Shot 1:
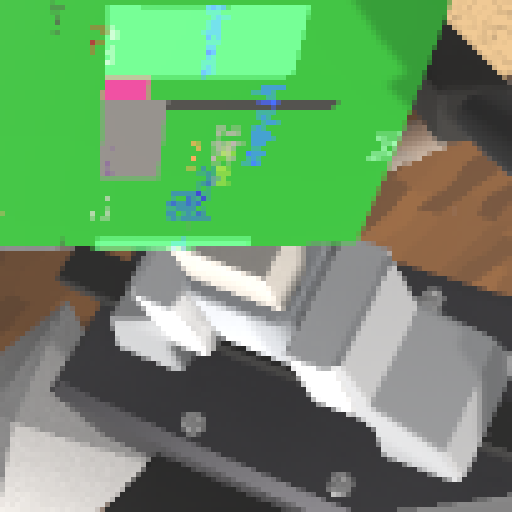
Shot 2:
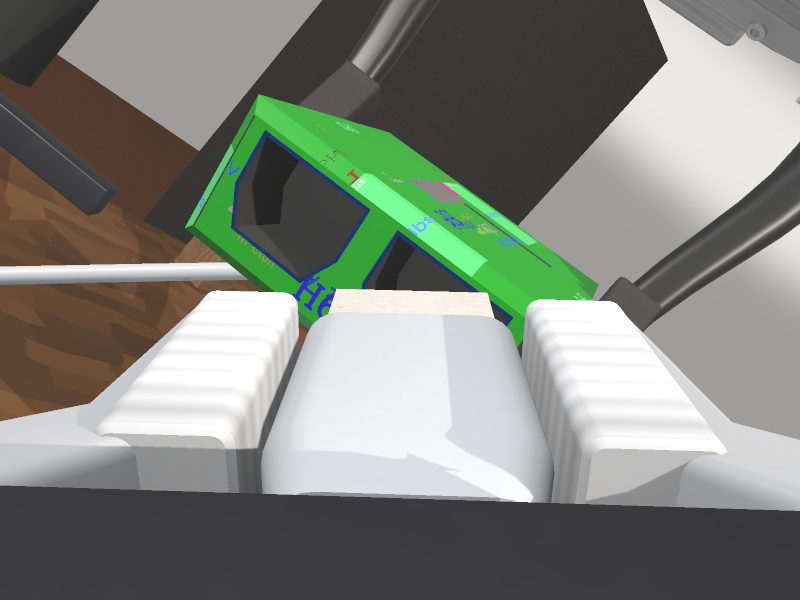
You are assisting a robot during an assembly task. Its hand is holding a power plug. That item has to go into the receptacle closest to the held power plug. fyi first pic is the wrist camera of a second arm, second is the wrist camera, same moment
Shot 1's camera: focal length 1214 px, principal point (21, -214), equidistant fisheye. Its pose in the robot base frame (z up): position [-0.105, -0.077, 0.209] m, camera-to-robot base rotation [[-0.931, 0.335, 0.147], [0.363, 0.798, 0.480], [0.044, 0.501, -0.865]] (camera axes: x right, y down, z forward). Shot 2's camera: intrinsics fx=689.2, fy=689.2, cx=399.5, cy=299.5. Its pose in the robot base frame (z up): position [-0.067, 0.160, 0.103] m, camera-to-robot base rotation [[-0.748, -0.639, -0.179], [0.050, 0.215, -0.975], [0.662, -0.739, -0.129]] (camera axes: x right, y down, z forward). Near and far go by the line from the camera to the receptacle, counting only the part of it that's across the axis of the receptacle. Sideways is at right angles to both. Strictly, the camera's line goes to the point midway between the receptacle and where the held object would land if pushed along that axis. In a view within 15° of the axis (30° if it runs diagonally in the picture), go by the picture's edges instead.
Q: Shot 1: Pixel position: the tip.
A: (233, 224)
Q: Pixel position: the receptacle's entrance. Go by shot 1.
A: (227, 189)
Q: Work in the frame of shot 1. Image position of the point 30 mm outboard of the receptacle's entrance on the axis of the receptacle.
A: (208, 275)
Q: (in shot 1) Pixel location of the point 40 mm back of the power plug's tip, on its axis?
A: (287, 314)
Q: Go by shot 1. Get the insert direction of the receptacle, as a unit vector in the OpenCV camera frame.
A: [-0.03, -0.76, -0.66]
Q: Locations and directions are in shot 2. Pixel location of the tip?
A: (410, 340)
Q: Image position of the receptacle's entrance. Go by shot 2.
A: (423, 316)
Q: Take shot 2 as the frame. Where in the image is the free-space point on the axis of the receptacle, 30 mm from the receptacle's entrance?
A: (338, 361)
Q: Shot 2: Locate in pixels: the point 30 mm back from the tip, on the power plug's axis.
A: (406, 484)
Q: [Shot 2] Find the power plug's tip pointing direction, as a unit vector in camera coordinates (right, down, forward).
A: [0.03, -0.35, 0.94]
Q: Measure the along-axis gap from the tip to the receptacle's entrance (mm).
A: 11 mm
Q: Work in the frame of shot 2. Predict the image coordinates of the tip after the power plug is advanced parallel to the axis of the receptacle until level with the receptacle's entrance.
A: (435, 325)
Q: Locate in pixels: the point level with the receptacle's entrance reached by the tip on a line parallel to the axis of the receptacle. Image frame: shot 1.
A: (241, 188)
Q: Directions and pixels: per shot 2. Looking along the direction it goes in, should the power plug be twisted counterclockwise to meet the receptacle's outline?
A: No.
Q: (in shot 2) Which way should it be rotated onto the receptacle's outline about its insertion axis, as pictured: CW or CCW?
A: CW
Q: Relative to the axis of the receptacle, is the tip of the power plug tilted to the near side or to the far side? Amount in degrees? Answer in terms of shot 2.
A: far side, 8 deg
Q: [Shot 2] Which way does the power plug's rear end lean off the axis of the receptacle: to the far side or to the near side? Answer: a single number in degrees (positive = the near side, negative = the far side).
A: +8
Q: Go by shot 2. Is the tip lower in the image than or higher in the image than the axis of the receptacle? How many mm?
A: lower, 2 mm
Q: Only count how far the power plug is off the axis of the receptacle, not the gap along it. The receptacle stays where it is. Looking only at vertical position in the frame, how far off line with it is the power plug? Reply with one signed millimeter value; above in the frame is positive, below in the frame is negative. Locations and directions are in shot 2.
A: -2 mm
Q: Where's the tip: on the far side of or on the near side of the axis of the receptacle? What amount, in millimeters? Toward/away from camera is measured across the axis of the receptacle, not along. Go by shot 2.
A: near side, 1 mm
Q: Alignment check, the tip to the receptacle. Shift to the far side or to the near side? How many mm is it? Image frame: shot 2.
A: far side, 1 mm
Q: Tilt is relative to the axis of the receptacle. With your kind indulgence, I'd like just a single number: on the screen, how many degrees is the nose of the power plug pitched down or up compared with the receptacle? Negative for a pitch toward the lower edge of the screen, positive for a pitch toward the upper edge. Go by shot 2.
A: +20°
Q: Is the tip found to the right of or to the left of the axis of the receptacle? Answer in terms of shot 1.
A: right
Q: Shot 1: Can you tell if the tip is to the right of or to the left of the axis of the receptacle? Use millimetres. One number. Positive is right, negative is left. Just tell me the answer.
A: +2
